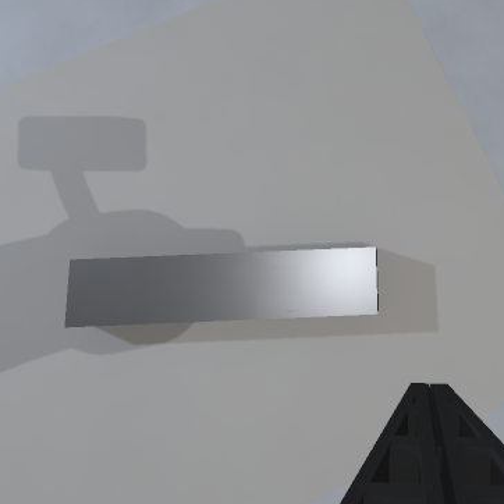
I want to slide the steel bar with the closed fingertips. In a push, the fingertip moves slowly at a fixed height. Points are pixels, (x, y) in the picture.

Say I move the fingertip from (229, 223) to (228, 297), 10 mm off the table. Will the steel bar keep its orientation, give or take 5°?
Yes

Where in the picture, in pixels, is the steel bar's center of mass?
(228, 285)

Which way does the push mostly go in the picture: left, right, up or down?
down
